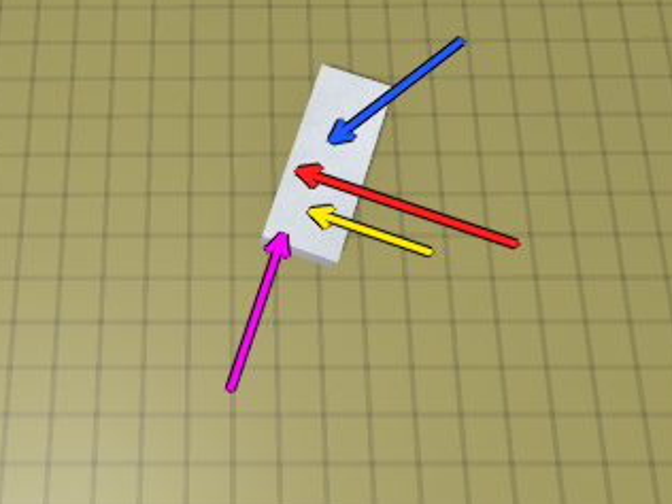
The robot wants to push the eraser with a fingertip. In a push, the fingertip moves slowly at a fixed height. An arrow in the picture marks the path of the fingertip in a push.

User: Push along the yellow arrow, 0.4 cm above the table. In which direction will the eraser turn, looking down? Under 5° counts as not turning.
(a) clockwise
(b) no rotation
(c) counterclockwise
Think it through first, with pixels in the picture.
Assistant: The push goes from (429, 252) to (312, 211).
In the picture, it goes mostly left.
The center of mass is at (326, 165).
The push's line passes below the center of mass.
Pushing left, below the center of mass, turns it clockwise.
Answer: a
